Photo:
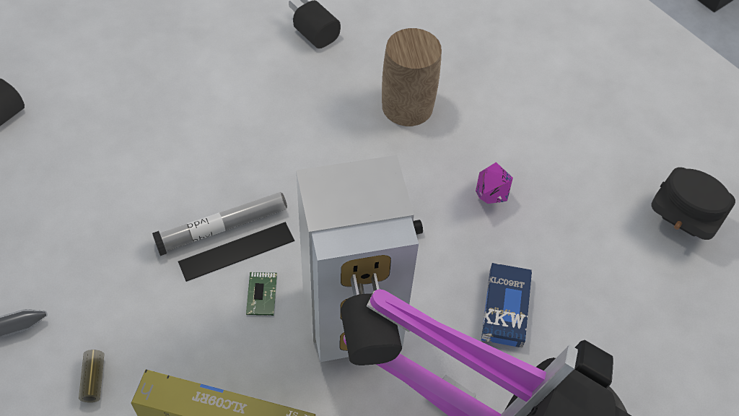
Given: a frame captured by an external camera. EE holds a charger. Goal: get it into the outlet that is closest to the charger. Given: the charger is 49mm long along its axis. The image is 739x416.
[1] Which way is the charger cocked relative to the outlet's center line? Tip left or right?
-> Right
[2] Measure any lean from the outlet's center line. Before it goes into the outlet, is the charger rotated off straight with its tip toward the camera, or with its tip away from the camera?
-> It's rotated with its tip toward the camera.
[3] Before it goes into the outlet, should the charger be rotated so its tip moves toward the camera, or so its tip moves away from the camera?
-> It should be rotated so its tip moves away from the camera.
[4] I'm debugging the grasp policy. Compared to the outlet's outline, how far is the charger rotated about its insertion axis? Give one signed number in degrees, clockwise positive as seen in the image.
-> 11°
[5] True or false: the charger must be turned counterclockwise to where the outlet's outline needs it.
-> True
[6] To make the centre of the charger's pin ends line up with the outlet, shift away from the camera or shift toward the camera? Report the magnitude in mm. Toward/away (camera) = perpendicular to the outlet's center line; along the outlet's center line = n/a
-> 3.3 mm toward
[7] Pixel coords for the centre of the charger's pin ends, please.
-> [361, 279]
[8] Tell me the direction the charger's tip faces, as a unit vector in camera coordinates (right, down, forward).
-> [-0.18, -0.84, 0.50]
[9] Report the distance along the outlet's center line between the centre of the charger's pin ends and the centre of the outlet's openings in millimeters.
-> 3.0 mm
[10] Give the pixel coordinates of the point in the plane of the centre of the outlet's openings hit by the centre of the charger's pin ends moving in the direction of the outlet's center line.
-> [360, 275]
